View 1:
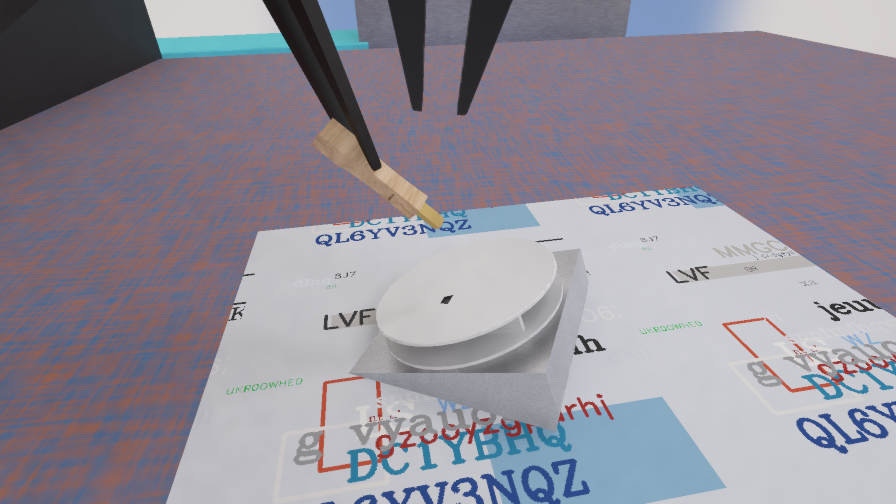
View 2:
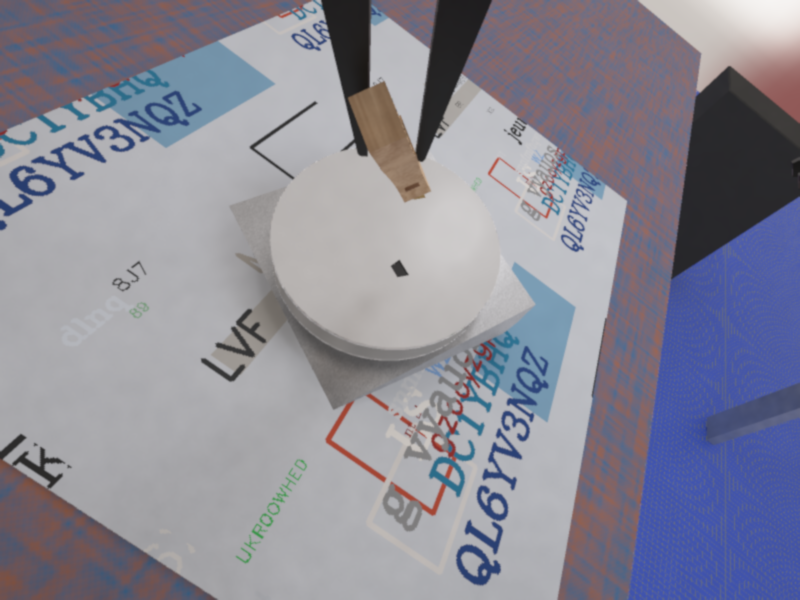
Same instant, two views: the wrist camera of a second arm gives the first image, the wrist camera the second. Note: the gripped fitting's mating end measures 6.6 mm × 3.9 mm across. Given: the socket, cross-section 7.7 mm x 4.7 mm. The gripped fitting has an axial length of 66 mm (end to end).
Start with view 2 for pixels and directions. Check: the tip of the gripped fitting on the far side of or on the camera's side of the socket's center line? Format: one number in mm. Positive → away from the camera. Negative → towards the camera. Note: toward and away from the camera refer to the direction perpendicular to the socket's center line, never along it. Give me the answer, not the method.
11.0
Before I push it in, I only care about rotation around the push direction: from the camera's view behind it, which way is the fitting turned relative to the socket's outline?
Clockwise
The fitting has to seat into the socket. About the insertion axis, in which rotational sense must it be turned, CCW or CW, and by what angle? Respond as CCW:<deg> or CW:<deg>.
CCW:9
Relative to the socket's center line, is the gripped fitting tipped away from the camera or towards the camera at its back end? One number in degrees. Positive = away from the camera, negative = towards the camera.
-28
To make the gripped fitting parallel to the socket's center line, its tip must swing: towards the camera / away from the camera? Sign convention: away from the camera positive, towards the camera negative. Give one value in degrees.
-28
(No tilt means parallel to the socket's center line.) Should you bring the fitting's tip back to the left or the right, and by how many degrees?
The left, 11°
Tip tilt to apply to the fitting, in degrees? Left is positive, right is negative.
+11°
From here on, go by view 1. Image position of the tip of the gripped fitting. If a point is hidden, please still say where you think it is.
x=440, y=225
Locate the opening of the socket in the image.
x=446, y=299
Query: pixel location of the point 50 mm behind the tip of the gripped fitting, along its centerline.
x=352, y=155
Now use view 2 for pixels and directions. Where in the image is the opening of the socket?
x=399, y=269
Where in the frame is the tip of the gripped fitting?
x=417, y=191
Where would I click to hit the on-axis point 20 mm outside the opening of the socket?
x=408, y=243
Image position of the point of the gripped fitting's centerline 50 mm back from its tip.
x=390, y=142
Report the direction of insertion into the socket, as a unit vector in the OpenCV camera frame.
[-0.17, 0.41, 0.90]
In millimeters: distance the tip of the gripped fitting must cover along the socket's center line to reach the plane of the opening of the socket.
34.6 mm
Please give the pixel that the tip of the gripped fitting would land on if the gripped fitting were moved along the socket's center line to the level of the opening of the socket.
x=399, y=244
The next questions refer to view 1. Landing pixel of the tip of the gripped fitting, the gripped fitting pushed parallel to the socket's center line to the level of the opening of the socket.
x=464, y=287
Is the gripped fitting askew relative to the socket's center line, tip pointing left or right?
right
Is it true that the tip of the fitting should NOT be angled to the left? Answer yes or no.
no
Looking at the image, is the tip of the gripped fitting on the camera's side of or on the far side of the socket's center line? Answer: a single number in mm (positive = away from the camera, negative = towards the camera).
5.1
